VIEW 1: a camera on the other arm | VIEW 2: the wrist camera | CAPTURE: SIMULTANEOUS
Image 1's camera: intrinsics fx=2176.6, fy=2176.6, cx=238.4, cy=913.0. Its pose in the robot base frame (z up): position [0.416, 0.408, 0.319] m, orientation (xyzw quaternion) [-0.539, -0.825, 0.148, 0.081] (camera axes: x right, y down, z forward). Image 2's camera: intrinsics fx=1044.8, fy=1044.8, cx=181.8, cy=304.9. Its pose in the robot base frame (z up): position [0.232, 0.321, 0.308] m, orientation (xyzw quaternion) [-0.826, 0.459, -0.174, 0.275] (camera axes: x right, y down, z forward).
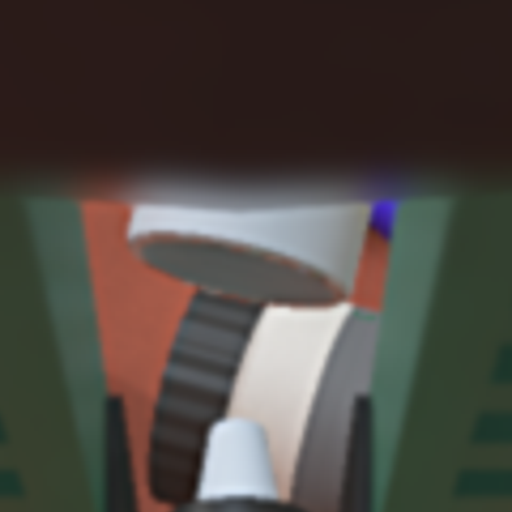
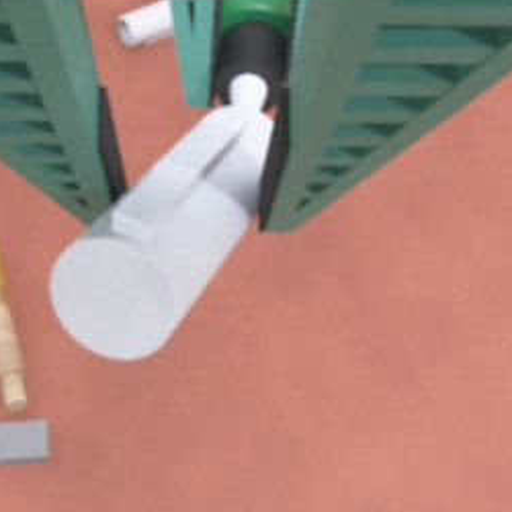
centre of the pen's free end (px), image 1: (238, 433)
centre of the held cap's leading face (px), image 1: (237, 274)
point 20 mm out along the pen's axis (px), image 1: (237, 171)
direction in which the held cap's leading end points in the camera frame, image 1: [-0.22, 0.97, 0.06]
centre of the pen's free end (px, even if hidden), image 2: (244, 119)
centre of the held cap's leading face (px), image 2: (239, 154)
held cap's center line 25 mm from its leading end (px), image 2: (185, 216)
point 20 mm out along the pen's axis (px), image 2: (232, 206)
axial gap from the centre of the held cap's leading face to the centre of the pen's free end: 10.6 mm
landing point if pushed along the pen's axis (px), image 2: (245, 109)
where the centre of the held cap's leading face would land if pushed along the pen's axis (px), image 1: (238, 417)
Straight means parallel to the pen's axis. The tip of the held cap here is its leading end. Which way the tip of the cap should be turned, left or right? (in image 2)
It should be turned to the left.
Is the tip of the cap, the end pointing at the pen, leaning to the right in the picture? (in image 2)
Yes
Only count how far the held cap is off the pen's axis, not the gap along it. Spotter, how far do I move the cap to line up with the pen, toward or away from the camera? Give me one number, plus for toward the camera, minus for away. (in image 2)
-2.0 mm
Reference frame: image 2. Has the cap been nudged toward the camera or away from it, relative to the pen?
Toward it
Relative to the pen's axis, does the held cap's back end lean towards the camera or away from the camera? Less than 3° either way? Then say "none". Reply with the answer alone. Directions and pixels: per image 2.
towards
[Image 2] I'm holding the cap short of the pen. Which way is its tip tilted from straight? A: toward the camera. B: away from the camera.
B
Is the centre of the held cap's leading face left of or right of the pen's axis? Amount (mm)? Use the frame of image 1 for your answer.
0.0 mm
